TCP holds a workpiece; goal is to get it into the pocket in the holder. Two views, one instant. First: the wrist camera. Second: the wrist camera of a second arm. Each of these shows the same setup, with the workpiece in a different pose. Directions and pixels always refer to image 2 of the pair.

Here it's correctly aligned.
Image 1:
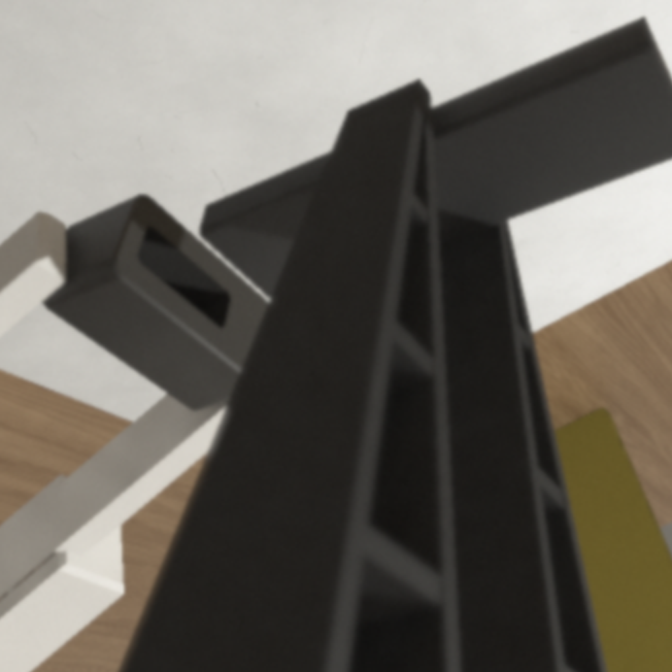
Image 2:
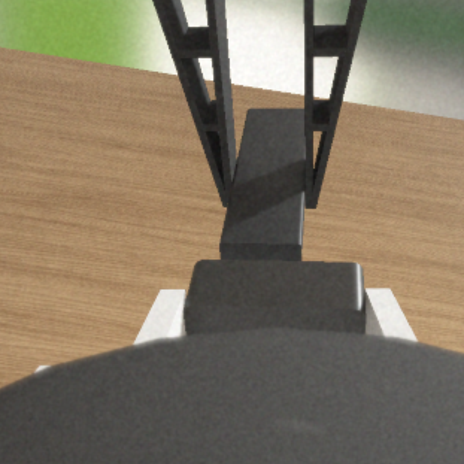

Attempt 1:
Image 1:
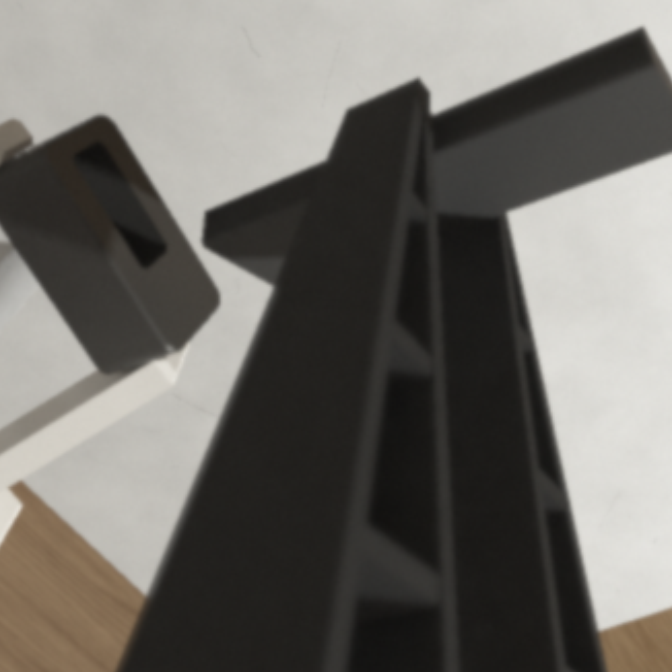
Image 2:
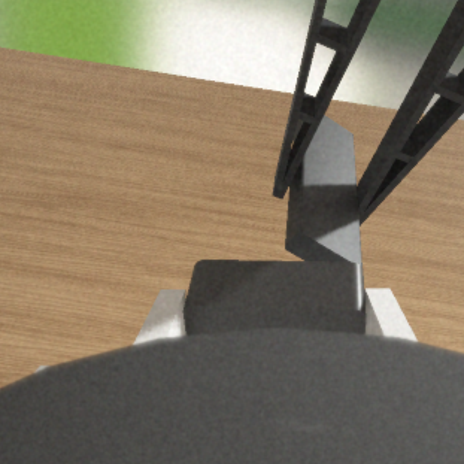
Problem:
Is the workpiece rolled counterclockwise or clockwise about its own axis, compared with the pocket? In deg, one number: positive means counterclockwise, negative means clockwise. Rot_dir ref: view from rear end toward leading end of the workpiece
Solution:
36.1
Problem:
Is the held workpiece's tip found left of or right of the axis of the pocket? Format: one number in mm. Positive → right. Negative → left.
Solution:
16.4
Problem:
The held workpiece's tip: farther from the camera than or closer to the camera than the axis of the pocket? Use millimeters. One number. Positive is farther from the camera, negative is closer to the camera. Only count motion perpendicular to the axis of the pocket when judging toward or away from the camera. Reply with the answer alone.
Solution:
2.1
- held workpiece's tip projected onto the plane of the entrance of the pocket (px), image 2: (323, 296)
